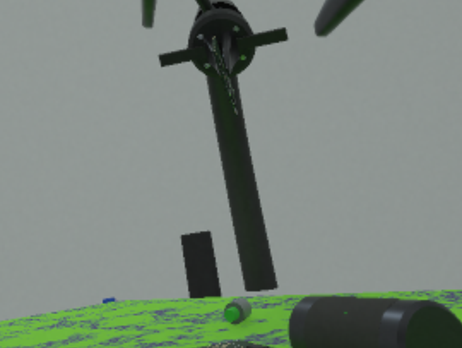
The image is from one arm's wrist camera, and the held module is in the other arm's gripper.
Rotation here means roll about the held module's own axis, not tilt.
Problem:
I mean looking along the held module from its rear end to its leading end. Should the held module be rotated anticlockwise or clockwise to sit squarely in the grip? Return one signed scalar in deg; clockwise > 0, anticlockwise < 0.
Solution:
-6
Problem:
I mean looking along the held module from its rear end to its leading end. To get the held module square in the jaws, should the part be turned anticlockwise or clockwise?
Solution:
Anticlockwise
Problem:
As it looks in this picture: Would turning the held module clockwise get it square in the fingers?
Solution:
Yes
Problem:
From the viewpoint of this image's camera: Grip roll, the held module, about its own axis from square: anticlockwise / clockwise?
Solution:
Anticlockwise
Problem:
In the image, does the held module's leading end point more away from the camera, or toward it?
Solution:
Toward
